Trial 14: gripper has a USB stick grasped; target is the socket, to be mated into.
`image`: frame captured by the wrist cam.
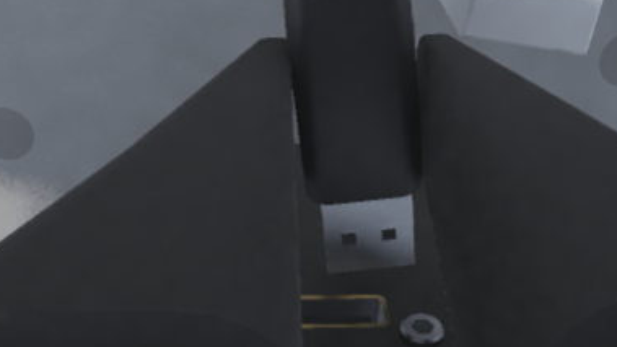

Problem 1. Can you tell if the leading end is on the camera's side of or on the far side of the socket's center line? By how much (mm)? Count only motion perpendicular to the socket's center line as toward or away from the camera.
far side, 6 mm

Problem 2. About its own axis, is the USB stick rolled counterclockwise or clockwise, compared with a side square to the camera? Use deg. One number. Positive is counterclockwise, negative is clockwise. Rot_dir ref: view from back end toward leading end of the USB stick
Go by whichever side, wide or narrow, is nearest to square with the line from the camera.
2

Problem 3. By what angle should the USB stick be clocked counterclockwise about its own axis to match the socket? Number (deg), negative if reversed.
2

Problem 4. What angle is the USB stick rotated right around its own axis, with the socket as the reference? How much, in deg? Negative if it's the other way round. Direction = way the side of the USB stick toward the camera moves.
-2

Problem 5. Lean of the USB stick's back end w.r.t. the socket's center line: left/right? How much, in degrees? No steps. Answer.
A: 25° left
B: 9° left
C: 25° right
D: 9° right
B

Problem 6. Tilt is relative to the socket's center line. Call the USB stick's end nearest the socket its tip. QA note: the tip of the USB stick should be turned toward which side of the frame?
Left
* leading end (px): [370, 260]
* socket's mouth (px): [336, 311]
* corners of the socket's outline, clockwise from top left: [288, 299], [380, 298], [385, 323], [290, 324]
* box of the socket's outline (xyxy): [288, 298, 385, 324]
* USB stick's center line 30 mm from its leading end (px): [352, 62]
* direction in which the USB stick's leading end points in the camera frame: [0.13, 0.90, 0.42]

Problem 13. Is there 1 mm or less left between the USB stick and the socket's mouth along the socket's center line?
no
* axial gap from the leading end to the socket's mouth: 4 mm
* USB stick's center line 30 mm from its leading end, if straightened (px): [392, 62]
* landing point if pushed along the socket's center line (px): [367, 285]
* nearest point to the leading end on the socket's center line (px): [339, 286]
